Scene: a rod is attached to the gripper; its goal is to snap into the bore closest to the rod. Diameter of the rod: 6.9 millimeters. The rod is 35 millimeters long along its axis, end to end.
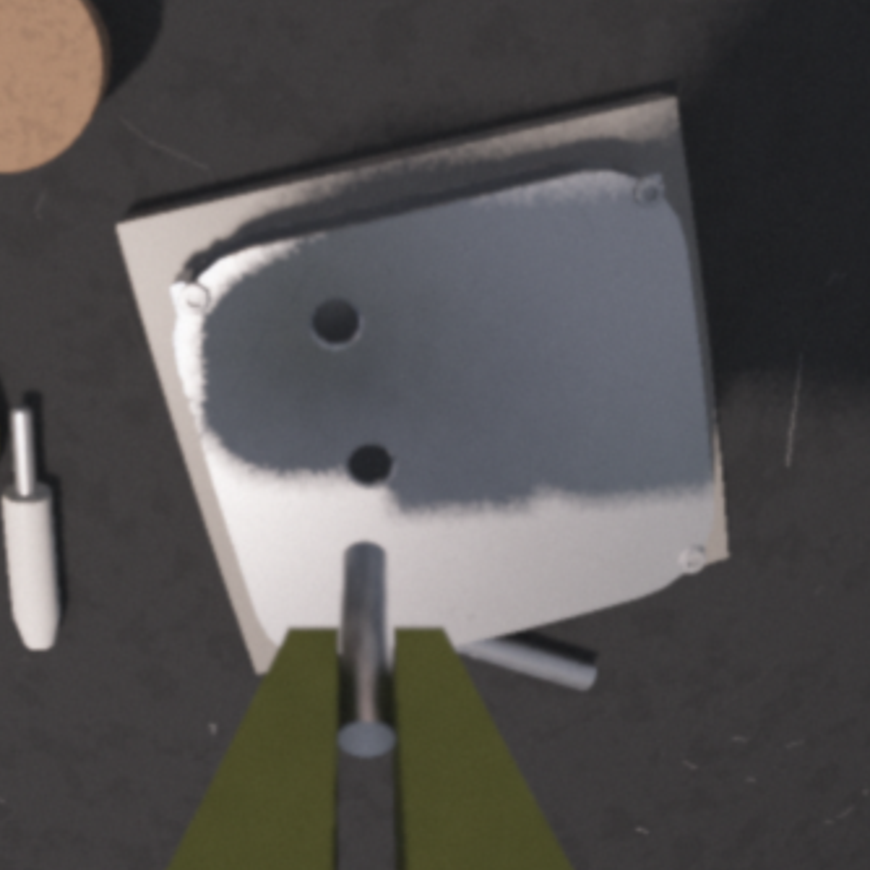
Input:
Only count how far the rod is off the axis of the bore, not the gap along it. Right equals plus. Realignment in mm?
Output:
3.1 mm
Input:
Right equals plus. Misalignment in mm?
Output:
-3.1 mm
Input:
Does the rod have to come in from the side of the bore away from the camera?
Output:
Yes
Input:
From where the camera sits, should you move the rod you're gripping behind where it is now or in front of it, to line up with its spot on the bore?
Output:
In front
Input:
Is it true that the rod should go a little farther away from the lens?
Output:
No
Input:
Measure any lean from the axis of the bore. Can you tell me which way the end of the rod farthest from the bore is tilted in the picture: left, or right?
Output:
Left
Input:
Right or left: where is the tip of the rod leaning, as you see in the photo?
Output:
right
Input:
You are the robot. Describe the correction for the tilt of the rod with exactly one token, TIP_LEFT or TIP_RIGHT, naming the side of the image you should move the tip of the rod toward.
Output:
TIP_LEFT
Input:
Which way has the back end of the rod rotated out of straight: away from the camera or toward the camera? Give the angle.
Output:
Away from the camera, 8°
